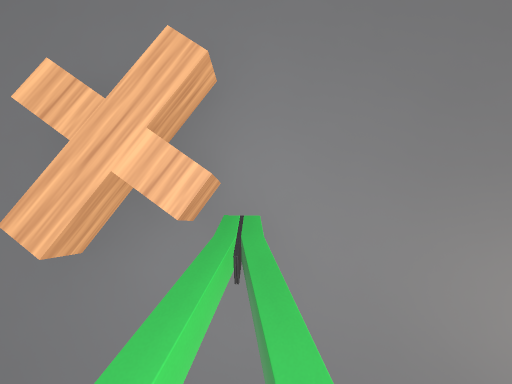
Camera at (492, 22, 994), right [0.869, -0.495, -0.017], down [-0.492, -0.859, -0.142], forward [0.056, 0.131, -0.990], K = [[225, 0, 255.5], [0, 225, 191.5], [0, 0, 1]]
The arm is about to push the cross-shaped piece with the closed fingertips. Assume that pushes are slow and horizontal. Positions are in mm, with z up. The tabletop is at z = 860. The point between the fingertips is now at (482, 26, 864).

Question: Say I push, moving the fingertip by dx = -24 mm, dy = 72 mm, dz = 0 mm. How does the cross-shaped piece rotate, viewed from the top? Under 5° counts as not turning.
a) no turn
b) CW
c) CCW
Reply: c

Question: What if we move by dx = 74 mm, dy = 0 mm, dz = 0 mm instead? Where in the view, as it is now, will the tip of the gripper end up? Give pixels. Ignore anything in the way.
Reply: (351, 164)
